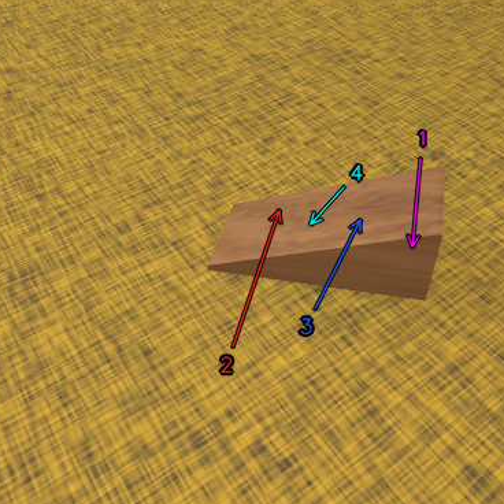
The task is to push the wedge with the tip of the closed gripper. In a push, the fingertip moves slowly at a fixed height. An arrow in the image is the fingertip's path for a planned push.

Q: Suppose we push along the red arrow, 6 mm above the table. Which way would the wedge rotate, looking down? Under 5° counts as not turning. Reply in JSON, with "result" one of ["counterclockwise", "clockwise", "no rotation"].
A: {"result": "clockwise"}
